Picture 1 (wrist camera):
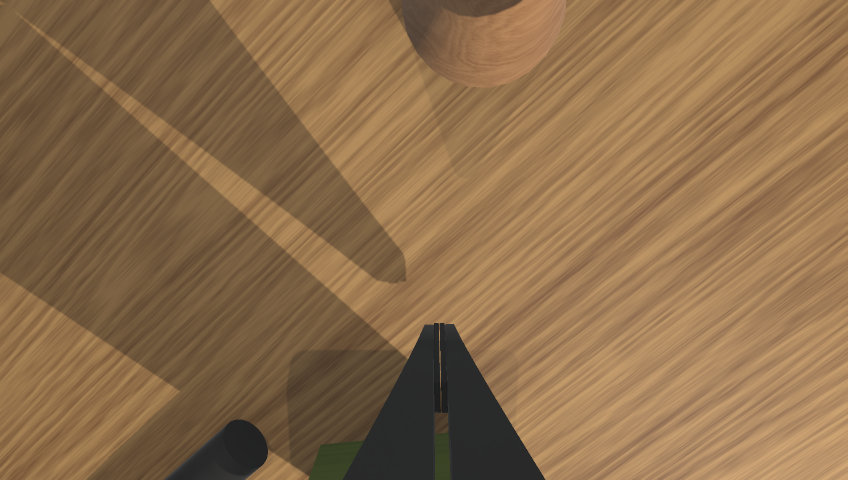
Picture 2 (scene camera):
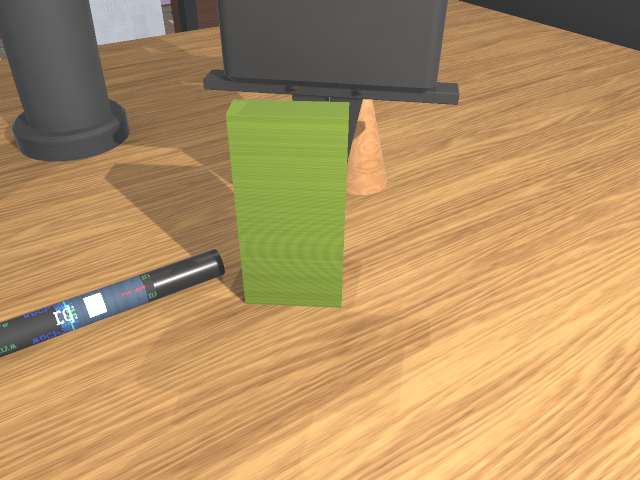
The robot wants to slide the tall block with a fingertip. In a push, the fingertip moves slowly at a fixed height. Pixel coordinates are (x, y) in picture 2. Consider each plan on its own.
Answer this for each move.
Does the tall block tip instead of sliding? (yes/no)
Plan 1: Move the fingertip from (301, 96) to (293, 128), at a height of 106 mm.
yes
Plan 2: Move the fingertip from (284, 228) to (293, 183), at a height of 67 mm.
yes
